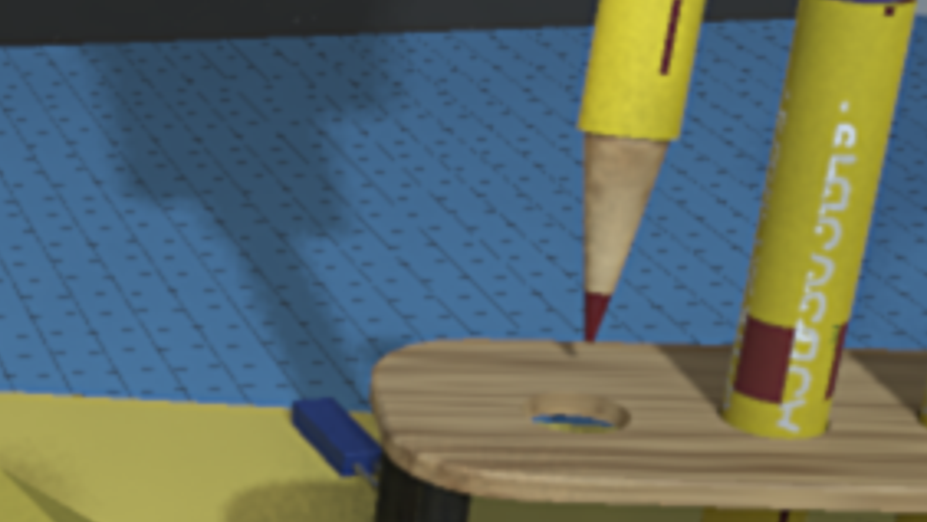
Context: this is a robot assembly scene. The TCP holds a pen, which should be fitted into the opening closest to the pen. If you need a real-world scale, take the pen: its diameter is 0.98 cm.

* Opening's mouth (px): [576, 412]
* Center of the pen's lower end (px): [589, 341]
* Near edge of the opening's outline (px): [573, 432]
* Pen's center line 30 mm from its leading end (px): [644, 41]
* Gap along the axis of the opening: 3.0 mm
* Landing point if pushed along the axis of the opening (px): [584, 368]
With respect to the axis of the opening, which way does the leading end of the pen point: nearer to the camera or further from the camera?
Nearer
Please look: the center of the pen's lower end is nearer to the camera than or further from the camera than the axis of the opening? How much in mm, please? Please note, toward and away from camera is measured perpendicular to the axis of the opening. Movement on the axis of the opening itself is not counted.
Further, 12.3 mm
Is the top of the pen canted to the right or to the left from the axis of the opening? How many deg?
Right, 1.4 degrees
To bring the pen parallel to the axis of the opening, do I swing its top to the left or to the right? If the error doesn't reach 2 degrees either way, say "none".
none
